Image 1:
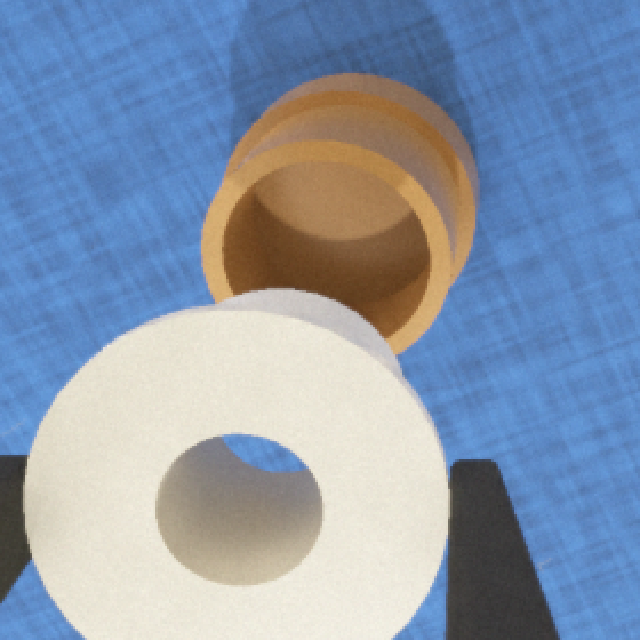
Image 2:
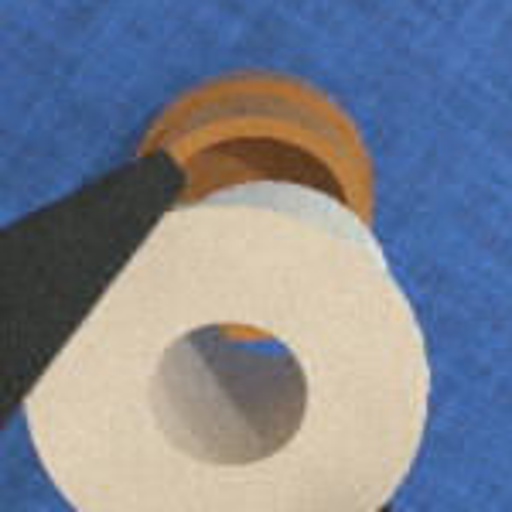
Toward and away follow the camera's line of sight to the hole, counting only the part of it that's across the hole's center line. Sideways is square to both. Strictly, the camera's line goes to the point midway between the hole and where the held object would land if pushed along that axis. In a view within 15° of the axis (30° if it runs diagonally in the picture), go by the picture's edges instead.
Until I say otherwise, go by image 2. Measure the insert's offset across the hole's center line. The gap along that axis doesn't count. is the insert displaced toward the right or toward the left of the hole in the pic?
toward the right
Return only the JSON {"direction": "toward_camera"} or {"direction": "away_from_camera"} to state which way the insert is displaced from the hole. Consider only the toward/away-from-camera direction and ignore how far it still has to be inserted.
{"direction": "toward_camera"}
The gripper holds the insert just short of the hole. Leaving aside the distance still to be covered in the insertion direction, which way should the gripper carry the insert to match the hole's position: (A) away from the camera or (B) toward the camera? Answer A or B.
A
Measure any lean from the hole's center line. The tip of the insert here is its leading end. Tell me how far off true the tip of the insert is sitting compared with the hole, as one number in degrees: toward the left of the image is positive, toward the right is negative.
-9°
